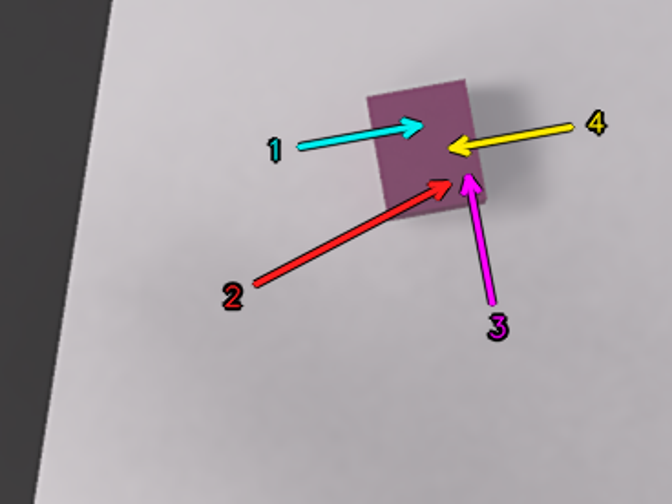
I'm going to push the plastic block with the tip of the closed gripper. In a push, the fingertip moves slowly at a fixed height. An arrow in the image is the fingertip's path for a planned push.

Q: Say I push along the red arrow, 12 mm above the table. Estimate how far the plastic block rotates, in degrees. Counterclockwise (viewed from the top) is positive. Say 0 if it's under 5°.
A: 33
